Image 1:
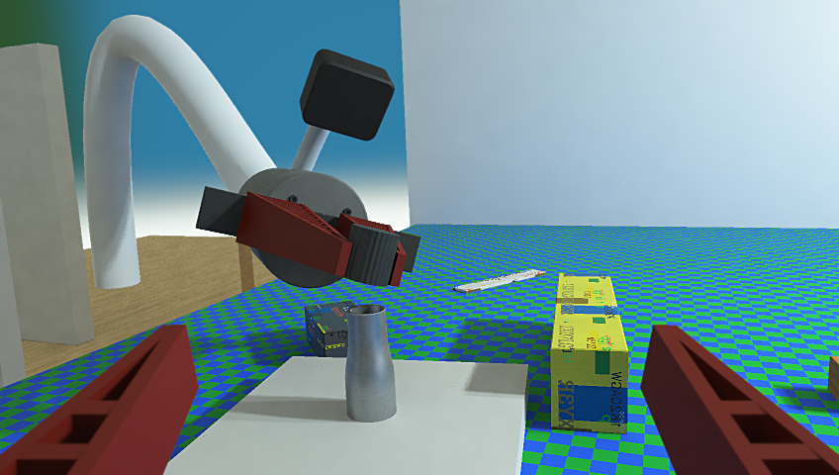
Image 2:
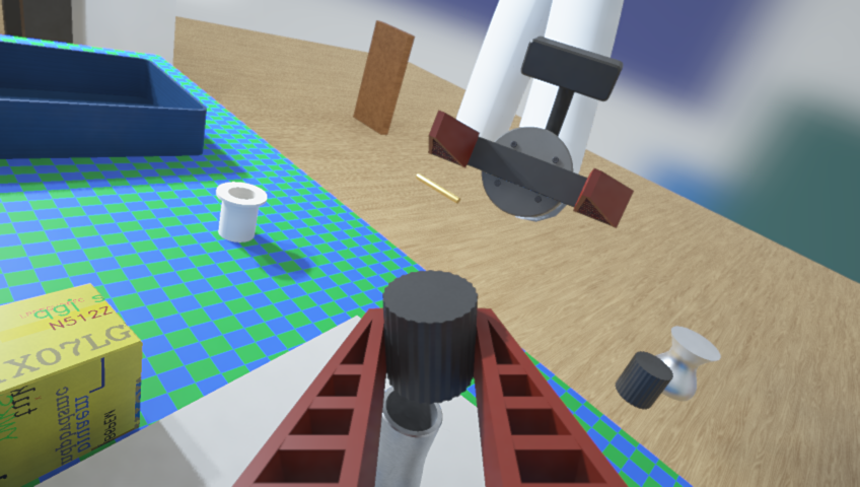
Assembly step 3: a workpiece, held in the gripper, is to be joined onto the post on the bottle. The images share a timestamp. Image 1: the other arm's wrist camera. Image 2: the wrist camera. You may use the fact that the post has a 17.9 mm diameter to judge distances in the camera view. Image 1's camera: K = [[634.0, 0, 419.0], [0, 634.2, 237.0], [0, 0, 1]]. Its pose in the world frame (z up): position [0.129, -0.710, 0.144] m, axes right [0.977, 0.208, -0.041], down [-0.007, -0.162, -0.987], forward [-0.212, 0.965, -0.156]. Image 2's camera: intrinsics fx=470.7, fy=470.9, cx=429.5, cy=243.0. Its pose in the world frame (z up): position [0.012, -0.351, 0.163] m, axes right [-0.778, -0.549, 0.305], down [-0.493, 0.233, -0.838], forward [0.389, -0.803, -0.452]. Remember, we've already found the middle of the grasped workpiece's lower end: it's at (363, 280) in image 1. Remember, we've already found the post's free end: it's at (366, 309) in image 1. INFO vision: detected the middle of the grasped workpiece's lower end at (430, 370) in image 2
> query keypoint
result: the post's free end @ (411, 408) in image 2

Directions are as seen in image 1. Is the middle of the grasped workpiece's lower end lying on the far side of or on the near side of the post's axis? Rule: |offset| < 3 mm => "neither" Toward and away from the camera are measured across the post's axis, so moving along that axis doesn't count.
neither
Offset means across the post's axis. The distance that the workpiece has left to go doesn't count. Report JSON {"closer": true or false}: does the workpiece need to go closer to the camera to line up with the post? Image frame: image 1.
{"closer": false}
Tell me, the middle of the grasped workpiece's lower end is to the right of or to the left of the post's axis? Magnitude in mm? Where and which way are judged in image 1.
0.6 mm left
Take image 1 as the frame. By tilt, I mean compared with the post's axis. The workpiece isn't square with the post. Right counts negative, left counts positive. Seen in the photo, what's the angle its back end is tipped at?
-17°
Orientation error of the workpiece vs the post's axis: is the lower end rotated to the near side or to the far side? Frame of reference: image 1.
near side
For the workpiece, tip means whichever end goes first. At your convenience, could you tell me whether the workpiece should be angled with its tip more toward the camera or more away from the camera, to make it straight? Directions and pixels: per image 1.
Away
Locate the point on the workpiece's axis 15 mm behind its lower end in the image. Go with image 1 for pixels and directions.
(371, 248)
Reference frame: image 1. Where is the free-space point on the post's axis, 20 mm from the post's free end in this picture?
(363, 266)
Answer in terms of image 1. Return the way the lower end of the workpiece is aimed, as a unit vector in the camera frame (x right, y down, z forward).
[-0.25, 0.97, 0.05]
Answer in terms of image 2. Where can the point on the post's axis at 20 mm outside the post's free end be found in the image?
(434, 354)
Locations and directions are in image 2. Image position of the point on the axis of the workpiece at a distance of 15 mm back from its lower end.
(430, 323)
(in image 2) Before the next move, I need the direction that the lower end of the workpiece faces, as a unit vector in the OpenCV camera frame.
[0.00, 0.89, 0.46]
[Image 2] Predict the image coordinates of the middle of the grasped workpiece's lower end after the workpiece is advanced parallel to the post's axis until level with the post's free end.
(414, 407)
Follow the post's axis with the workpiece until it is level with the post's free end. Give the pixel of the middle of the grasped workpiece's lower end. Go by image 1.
(365, 309)
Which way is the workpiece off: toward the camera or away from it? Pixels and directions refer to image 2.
Away from the camera, 0.6 mm.
